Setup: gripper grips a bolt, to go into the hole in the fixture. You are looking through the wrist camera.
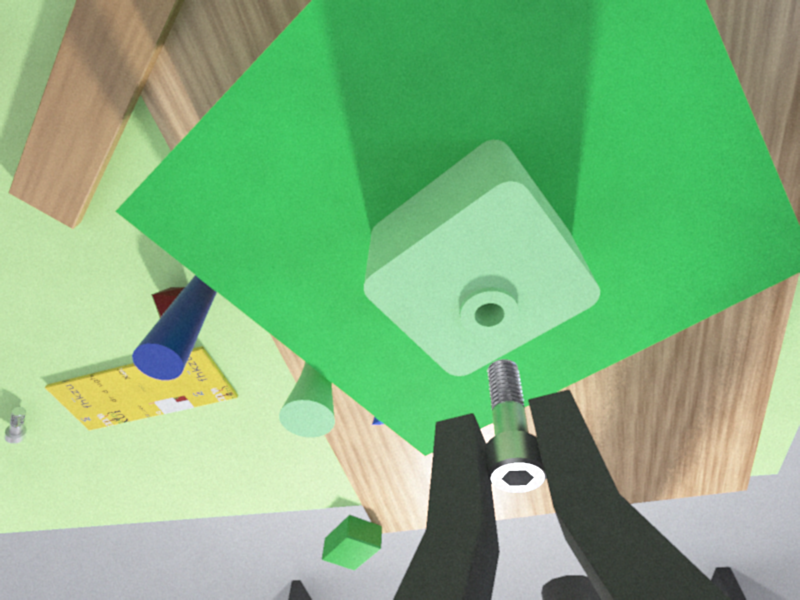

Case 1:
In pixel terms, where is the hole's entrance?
(489, 315)
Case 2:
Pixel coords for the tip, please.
(502, 368)
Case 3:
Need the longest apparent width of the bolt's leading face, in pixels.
30 px
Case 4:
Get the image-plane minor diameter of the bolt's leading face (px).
20 px
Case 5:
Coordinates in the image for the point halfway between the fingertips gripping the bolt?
(506, 423)
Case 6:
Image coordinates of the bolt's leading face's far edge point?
(504, 378)
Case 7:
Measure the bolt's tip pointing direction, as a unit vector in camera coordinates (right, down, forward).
[0.06, -0.63, 0.78]
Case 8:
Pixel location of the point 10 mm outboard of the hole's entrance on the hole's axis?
(494, 338)
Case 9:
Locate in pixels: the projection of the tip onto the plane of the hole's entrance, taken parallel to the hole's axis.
(493, 324)
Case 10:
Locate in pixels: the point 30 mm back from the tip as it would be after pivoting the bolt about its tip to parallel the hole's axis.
(523, 469)
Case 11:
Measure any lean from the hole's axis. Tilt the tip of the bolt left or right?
Left
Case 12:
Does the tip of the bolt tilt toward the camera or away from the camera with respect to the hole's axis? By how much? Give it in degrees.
Toward, 2°
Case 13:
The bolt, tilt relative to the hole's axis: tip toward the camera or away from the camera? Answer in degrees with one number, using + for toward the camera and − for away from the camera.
2
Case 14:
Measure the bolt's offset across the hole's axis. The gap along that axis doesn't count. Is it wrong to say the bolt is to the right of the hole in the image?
No
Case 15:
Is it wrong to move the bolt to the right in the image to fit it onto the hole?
Yes
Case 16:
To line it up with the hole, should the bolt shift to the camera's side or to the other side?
the camera's side
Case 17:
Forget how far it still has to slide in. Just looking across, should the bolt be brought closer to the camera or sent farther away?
closer
